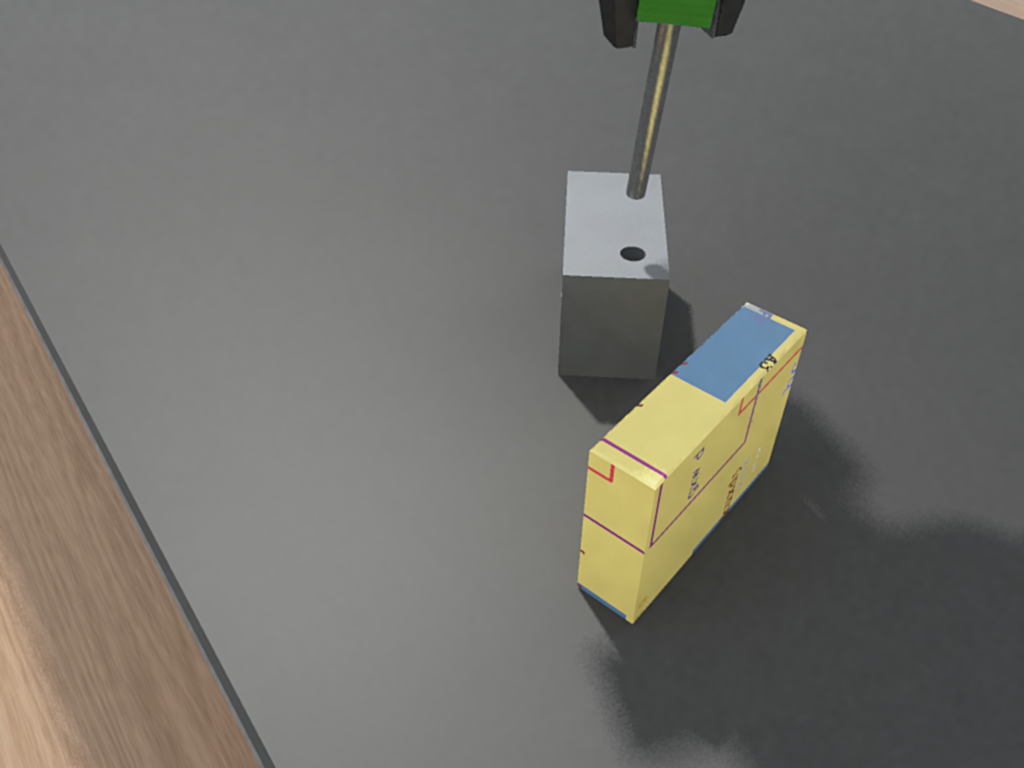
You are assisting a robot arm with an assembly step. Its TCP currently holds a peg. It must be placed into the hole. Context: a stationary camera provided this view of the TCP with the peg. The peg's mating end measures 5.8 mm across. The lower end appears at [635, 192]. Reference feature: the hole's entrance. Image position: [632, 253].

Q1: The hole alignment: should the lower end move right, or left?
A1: right
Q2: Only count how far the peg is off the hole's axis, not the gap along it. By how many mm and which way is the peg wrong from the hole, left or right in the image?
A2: 1 mm left
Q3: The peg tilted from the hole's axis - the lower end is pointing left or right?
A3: left
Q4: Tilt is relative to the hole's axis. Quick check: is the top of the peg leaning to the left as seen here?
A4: No.
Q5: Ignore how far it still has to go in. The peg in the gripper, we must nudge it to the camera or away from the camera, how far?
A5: To the camera, 3 mm.
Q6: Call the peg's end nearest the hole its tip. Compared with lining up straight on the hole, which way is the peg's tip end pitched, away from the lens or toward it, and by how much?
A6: Away from the lens, 11°
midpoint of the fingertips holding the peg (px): [667, 36]
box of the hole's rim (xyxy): [619, 246, 645, 261]
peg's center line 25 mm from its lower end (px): [649, 123]
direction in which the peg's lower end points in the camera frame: [-0.04, 0.57, 0.82]
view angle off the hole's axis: 55 degrees
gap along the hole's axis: 19 mm
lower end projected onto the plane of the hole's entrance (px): [629, 248]
